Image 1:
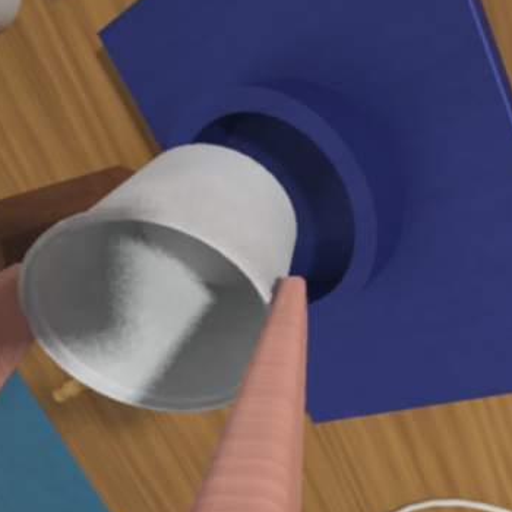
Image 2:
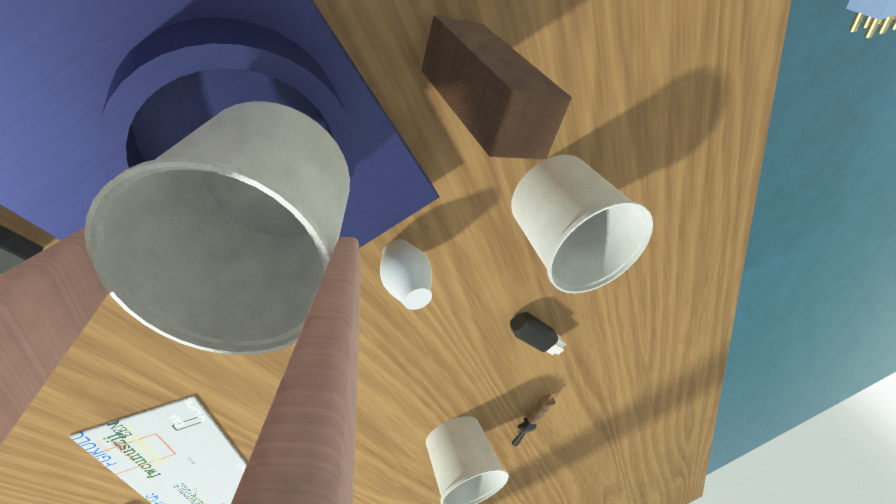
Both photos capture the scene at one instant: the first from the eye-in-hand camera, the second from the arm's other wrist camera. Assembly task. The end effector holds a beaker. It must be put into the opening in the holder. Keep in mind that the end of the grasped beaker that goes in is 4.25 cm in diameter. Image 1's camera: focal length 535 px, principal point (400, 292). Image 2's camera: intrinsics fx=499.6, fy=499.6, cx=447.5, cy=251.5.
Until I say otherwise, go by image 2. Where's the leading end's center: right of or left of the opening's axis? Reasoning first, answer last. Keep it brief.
Leading end at (274, 175), opening at (239, 163)
Gap along the axis ≈ 9.0 mm
Pushed straight in, it lands at (271, 159)
Its miss has a component of 31.7 px right
Scale that way ≈ 3.62 px/mm
Offset = 31.7 / 3.62 = 8.8 mm
Answer: right
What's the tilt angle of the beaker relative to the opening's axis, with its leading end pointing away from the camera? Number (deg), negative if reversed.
6
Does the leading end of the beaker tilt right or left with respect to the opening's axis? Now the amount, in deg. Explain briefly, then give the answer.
Leading end at (274, 175)
30 mm back along its center line: (238, 233)
If it were straight, that would be at (288, 241)
The difference has a component of 48.3 px left
At about 4.45 px/mm, that's 48.3 / 4.45 = 10.9 mm
Its back end leans asin(10.9 / 30) = 21° that way, so its leading end points right
Answer: right, 21°
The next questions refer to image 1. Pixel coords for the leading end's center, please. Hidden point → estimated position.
(216, 221)
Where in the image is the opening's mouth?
(263, 216)
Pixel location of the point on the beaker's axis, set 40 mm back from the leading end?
(162, 311)
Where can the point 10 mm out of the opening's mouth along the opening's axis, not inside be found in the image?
(242, 228)
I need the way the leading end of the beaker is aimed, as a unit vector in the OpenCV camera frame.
[0.00, -0.58, 0.82]
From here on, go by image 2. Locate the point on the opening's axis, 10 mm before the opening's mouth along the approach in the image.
(242, 182)
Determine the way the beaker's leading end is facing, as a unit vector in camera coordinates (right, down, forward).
[0.00, -0.58, 0.82]
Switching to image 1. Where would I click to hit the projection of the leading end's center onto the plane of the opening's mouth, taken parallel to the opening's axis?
(237, 211)
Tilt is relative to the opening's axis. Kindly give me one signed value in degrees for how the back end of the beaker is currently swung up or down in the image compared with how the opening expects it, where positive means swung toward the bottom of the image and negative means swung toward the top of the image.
+17°
